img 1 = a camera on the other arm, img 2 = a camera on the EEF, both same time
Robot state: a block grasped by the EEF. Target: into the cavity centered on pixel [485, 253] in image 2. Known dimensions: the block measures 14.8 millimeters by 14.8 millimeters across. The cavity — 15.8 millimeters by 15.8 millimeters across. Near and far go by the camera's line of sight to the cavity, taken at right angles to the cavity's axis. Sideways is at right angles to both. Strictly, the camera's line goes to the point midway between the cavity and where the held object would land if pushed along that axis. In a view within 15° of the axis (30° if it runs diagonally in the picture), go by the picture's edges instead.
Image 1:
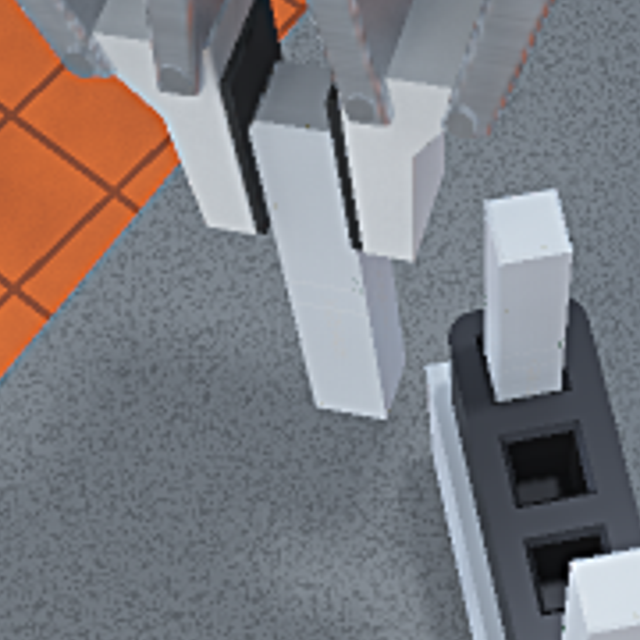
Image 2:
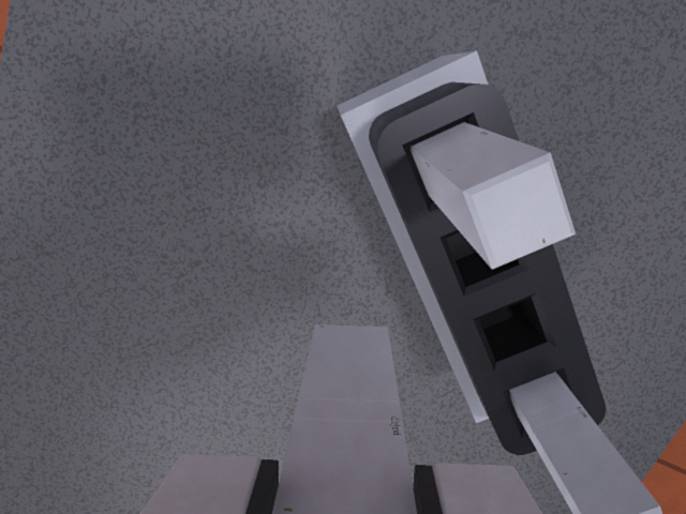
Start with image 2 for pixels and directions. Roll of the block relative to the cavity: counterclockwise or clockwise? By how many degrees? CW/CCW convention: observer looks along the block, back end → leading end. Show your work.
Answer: Across its leading end, its midline runs from [319, 356] to [381, 358]
Matched to the cavity, that would run from [322, 369] to [379, 345]
So it's rolled about 26° clockwise
Answer: Clockwise, 26°

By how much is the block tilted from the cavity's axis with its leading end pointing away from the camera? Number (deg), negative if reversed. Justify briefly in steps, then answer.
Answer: Leading end at [350, 357]
30 mm back along its center line: [347, 439]
If it were straight, that would be at [360, 458]
The difference has a component of 21.0 px towards the camera
At about 5.48 px/mm, that's 21.0 / 5.48 = 3.8 mm
Its back end leans asin(3.8 / 30) = 7° that way, so its leading end points away from the camera
Answer: 7
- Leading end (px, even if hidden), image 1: [361, 386]
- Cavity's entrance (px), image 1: [547, 463]
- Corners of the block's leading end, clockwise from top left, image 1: [340, 356], [400, 366], [383, 418], [322, 406]
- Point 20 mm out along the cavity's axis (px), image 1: [551, 418]
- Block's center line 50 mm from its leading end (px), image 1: [325, 199]
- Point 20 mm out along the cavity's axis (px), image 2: [510, 281]
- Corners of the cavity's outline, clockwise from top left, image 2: [447, 240], [503, 215], [521, 266], [467, 289]
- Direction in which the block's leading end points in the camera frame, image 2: [0.03, -0.23, 0.97]
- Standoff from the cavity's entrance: 35.5 mm
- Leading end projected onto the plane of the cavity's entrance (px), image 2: [344, 290]
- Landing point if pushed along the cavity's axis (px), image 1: [375, 470]

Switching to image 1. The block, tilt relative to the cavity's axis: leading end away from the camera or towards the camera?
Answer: Towards

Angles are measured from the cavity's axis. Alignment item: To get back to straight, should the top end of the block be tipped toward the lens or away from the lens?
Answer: The top end should be tipped 7° toward the lens.
